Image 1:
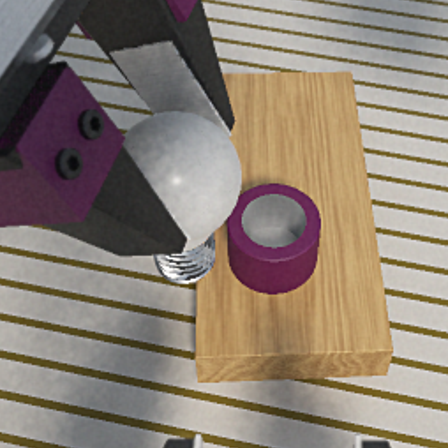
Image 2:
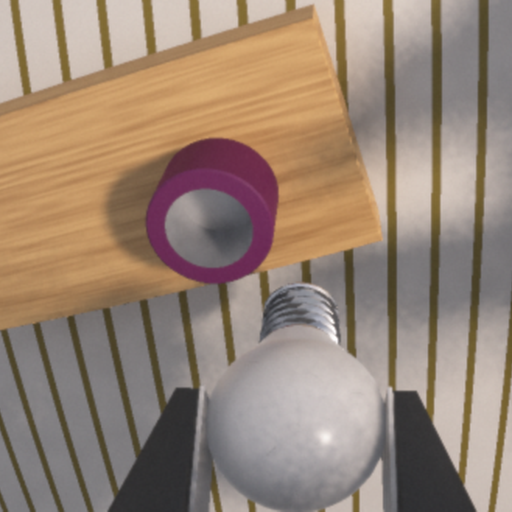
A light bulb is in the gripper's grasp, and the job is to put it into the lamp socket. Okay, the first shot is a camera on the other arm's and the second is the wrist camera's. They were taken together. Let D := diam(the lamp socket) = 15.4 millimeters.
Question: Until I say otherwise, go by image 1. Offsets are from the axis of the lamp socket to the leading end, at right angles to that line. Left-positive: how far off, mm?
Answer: 20.9 mm
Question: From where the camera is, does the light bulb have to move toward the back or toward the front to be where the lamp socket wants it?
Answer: back
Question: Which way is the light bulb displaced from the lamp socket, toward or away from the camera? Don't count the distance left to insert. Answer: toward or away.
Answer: toward
